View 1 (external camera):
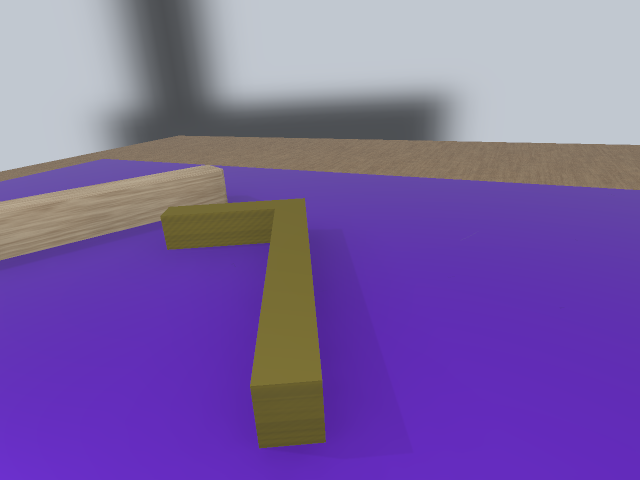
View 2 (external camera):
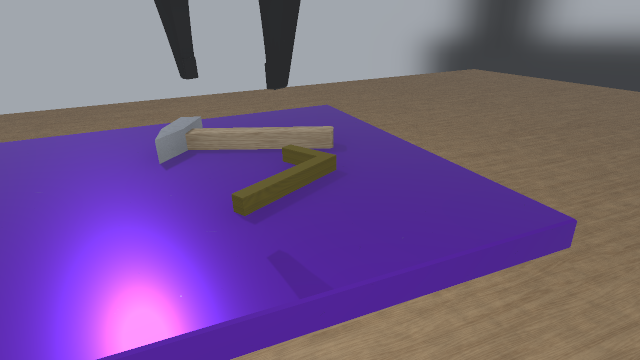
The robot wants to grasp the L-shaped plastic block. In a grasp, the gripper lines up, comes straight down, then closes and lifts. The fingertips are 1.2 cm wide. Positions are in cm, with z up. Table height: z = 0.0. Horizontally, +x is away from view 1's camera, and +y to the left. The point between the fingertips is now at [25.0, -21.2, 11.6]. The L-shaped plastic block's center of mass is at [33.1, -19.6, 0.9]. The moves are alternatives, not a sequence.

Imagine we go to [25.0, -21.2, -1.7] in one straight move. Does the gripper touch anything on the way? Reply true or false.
true

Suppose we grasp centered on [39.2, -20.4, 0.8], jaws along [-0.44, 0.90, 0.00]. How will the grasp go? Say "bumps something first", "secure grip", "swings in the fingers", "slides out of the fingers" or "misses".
bumps something first

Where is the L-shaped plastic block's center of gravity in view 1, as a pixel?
[266, 255]

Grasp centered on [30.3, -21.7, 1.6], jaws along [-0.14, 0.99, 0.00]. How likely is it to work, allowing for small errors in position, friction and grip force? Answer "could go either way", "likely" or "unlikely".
could go either way

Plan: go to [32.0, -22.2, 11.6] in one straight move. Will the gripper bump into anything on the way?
No

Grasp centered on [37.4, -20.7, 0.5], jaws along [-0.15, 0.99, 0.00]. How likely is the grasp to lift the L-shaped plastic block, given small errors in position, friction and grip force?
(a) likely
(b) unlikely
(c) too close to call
b

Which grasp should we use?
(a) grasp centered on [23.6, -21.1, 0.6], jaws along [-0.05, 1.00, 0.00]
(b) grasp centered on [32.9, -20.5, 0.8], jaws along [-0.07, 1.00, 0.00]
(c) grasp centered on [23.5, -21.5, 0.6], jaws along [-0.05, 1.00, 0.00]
(b)

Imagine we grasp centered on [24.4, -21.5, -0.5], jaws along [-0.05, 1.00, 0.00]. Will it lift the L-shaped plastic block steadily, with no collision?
No.
